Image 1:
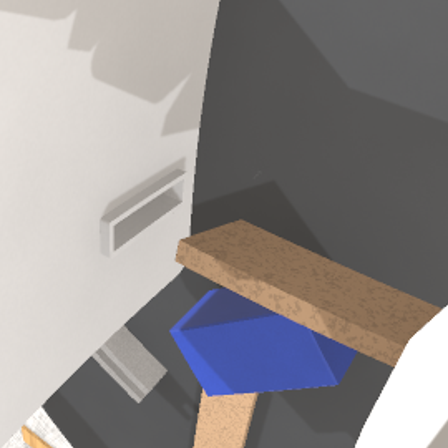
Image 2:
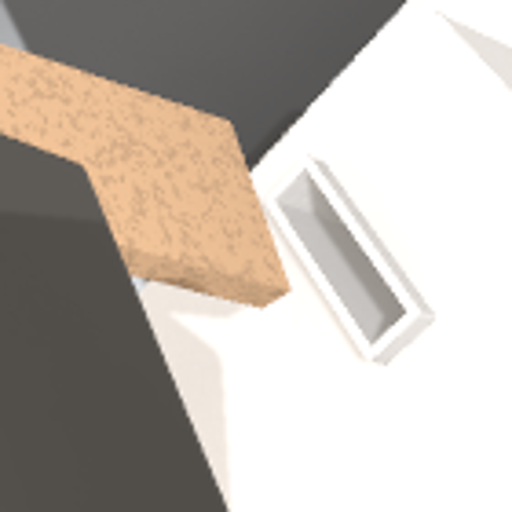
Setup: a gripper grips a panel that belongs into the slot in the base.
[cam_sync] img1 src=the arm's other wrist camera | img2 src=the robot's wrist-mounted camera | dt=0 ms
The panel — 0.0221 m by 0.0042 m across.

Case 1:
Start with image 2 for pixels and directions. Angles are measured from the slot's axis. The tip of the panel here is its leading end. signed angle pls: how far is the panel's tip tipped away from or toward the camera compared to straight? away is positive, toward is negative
+3°

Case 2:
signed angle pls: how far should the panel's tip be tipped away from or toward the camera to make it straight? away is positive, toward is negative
-3°

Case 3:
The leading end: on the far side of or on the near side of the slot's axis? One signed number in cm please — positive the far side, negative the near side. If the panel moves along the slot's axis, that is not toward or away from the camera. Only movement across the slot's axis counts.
0.05

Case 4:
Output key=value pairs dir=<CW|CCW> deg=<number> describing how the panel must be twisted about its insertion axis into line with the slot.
dir=CCW deg=15

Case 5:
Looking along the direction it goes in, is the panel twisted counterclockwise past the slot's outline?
No.

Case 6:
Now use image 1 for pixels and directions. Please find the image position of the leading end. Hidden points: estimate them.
[209, 238]

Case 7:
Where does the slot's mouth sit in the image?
[150, 212]

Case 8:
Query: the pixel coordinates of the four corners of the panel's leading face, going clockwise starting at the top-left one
[178, 239], [240, 219], [235, 237], [174, 260]

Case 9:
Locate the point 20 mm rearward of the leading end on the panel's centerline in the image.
[295, 279]

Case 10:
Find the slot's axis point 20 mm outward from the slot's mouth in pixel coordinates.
[231, 248]

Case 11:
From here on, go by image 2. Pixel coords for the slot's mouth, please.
[336, 252]

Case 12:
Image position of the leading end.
[246, 212]

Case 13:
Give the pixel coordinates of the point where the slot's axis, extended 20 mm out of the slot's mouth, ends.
[210, 209]

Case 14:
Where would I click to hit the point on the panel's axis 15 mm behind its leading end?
[150, 183]

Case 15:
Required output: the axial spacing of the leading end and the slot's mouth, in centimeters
1.43 cm

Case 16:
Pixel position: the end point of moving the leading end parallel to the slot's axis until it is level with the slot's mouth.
[335, 243]

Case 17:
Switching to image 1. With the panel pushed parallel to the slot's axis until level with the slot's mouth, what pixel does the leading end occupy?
[153, 213]

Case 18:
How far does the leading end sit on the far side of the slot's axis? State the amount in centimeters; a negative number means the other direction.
0.11
